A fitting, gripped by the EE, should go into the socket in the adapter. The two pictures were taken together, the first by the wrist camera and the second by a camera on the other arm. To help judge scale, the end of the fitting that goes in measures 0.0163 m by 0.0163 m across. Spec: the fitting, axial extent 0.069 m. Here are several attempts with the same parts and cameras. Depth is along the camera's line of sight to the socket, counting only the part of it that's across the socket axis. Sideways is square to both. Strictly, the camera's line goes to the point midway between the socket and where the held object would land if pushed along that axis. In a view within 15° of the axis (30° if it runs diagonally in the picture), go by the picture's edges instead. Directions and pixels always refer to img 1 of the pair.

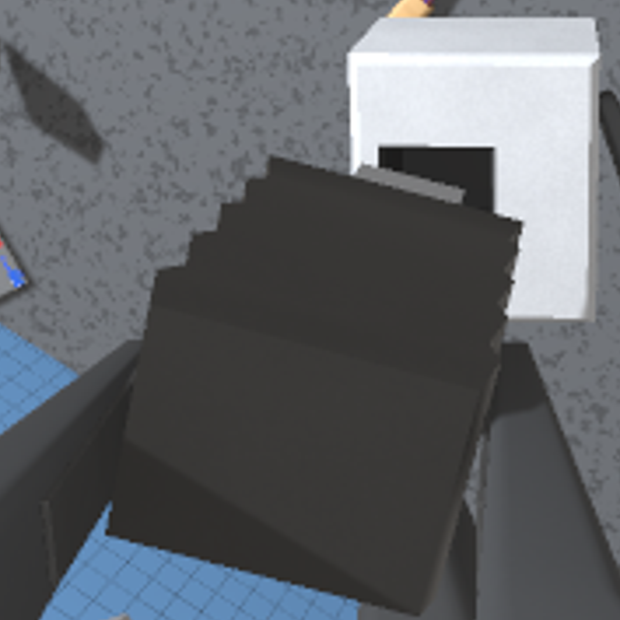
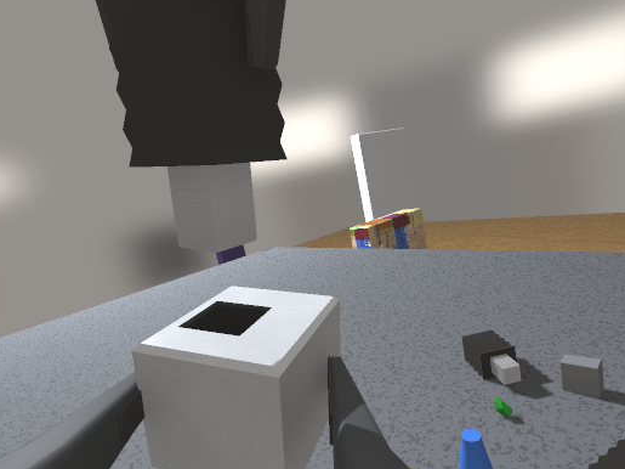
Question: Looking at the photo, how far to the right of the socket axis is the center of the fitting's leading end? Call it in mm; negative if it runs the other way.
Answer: -4.4

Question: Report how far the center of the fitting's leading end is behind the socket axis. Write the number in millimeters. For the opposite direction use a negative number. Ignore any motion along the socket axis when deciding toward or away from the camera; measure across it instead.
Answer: -2.6

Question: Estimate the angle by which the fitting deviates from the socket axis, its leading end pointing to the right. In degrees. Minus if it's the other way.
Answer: 1

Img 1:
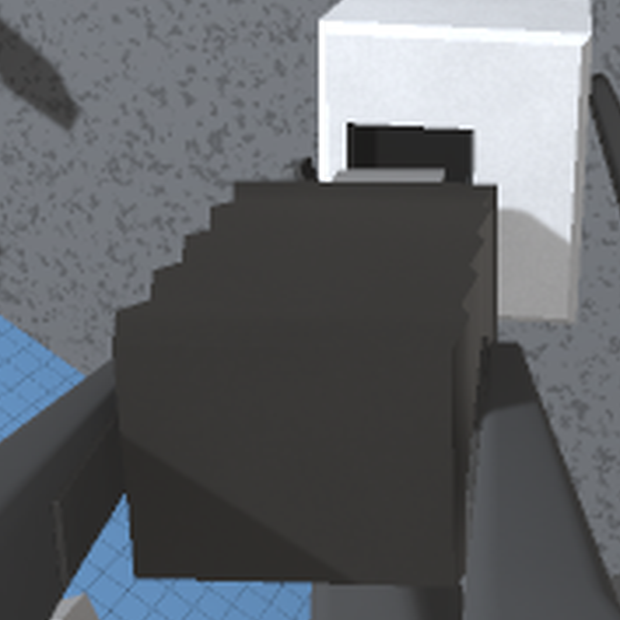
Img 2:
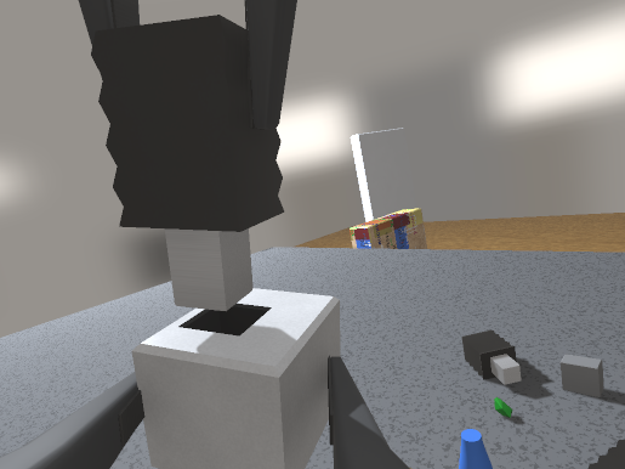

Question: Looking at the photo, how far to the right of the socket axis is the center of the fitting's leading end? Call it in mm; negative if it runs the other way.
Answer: -0.4

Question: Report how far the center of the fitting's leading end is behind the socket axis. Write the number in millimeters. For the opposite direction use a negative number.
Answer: 3.1

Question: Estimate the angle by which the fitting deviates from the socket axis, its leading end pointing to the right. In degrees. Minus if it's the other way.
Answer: 0

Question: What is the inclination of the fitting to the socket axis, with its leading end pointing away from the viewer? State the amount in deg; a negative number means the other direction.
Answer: 0

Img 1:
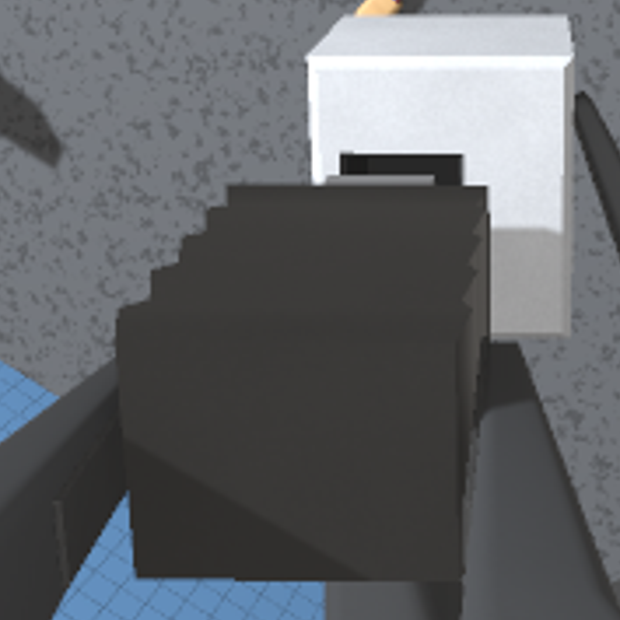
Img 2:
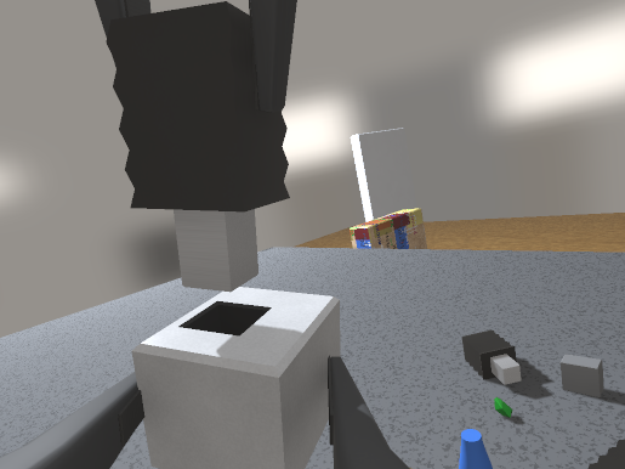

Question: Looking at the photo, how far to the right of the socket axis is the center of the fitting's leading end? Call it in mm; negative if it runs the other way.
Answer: -2.4

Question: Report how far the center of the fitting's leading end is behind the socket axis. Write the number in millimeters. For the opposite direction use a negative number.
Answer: -1.2

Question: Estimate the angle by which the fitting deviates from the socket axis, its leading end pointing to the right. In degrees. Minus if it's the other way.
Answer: 0

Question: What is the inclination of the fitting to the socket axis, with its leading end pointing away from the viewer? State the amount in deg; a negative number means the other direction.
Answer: 1
